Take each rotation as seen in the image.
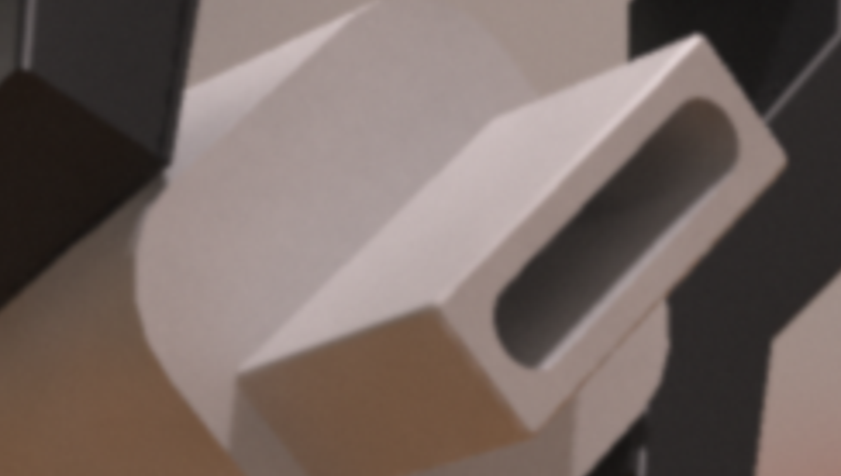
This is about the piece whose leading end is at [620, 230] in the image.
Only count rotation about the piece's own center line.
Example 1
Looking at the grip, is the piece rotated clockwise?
Yes
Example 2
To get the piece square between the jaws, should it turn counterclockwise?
Yes
